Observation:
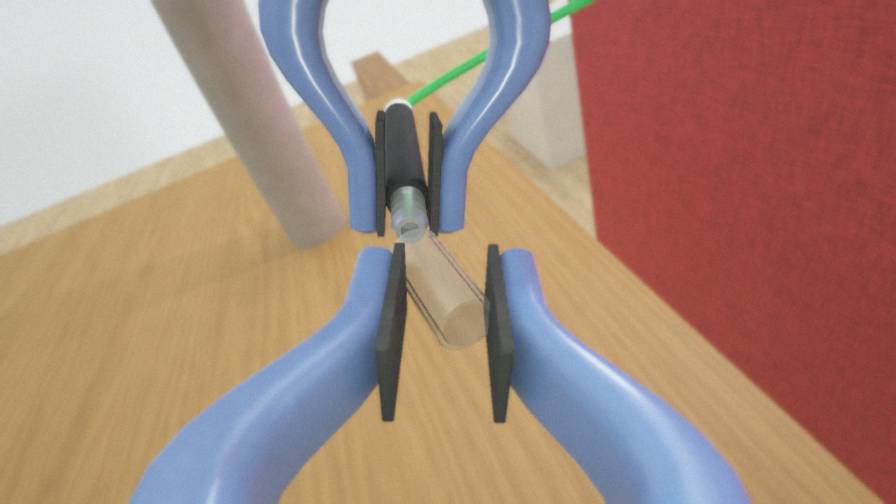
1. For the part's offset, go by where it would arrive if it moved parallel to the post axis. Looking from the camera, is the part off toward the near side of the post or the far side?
Near side

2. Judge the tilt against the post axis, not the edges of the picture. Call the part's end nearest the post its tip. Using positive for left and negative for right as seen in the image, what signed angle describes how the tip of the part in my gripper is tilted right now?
19°

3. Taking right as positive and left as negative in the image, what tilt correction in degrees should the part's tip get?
19°

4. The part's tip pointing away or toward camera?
toward
